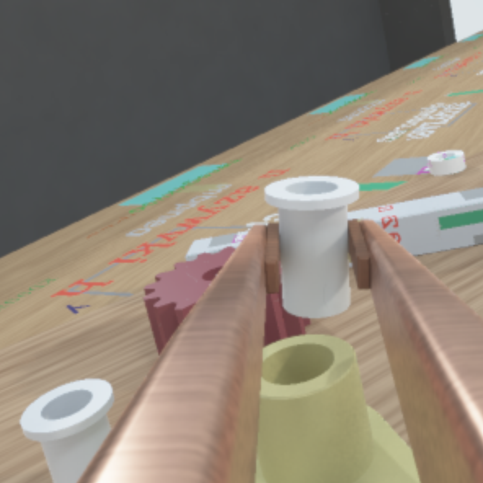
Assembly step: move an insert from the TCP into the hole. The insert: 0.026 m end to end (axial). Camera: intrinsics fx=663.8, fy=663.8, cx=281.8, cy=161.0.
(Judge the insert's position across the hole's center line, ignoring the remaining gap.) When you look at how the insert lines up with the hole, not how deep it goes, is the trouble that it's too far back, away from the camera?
Yes
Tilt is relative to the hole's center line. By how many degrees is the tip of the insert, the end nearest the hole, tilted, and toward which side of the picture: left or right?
9° to the left
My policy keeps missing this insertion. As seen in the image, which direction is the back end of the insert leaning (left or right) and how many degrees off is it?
Right, 9 degrees
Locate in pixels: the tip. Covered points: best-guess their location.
(316, 303)
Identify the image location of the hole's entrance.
(296, 363)
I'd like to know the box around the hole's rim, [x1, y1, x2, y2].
[259, 343, 334, 384]
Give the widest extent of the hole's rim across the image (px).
77 px
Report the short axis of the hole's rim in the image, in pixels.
38 px
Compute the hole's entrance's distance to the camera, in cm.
14.7 cm
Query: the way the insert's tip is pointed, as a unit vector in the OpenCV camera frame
[0.05, 0.98, 0.21]
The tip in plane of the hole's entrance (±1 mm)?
no
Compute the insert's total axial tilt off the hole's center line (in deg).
9°
